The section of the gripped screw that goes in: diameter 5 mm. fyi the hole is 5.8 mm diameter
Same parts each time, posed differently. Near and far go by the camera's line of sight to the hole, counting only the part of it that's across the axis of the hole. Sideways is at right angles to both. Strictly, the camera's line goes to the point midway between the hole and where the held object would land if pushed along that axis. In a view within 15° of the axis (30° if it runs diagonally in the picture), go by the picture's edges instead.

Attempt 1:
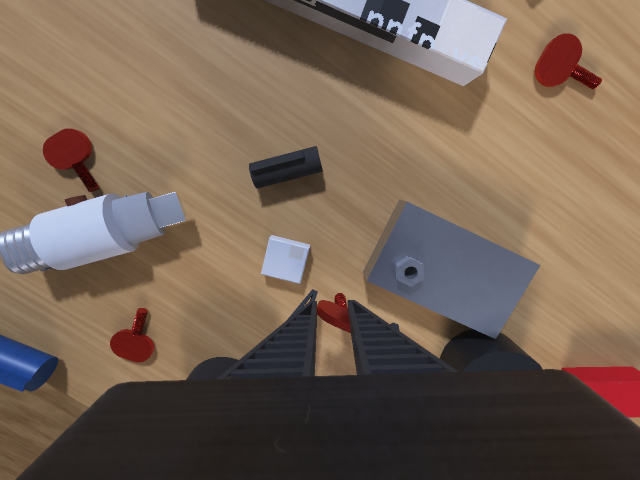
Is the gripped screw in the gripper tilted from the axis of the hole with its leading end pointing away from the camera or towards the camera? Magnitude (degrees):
0°
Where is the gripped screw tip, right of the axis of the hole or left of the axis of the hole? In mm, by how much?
Left, 32.5 mm
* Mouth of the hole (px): (411, 272)
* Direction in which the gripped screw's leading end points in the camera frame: [0.00, -0.19, 0.98]
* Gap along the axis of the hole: 0.9 mm

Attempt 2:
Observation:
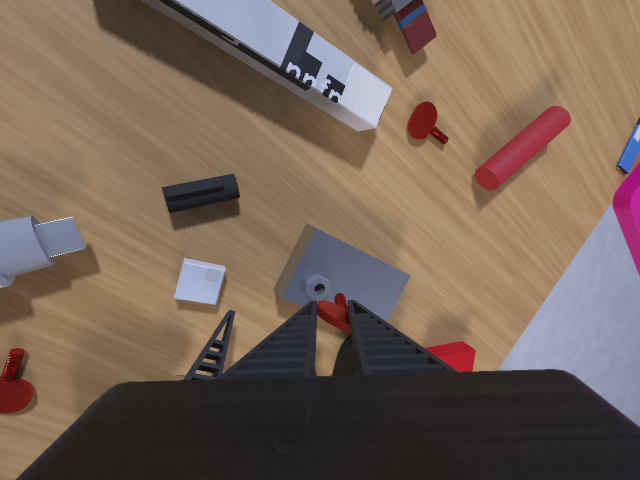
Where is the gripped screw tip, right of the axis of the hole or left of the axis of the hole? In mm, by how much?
Right, 0.3 mm
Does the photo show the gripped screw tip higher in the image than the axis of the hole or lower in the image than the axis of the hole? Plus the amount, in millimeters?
Higher, 4.5 mm
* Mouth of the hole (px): (319, 289)
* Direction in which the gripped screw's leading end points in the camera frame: [0.00, -0.19, 0.98]
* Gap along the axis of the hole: 24.0 mm
